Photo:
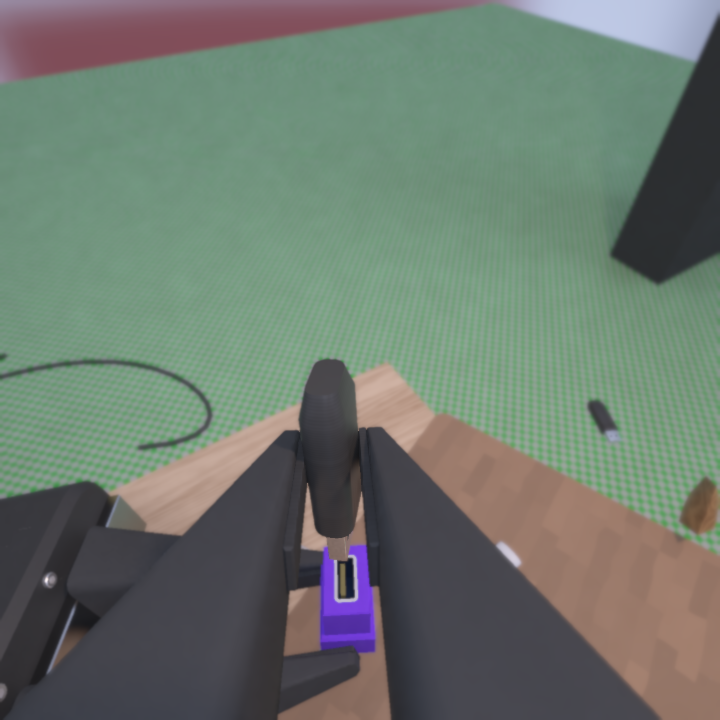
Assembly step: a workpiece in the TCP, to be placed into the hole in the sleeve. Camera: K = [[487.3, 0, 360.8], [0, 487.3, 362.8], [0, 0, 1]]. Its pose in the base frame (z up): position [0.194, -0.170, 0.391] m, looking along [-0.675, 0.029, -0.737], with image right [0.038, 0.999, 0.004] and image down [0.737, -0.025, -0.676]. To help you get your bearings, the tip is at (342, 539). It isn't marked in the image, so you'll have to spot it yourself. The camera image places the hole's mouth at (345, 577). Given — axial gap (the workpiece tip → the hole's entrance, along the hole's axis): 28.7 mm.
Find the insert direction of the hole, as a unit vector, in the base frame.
[0.15, 0.00, -0.99]
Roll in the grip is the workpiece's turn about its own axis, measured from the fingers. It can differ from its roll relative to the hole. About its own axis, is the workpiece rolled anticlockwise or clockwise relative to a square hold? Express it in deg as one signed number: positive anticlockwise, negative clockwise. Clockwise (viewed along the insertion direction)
-11.6
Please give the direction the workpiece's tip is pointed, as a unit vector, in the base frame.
[0.23, 0.04, -0.97]
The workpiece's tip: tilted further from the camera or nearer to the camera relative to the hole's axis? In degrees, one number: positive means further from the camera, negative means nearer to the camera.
-5.2
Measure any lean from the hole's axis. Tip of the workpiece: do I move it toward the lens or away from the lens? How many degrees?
Away from the lens, 5.2°
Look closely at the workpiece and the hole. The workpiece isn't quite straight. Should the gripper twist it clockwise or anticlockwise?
anticlockwise
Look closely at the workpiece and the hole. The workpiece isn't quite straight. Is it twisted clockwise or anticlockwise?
clockwise
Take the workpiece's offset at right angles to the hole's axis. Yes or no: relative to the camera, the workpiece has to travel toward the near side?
No
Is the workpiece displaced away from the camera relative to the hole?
No
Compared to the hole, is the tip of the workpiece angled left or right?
Right.
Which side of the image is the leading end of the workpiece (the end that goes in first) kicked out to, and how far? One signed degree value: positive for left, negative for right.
-2.1°
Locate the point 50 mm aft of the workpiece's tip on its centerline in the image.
(325, 376)
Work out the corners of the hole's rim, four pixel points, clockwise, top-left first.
(337, 558), (353, 557), (355, 598), (337, 599)
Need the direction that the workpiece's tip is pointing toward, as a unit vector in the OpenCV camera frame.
[0.04, 0.83, 0.56]
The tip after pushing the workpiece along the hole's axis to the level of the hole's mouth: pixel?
(345, 594)
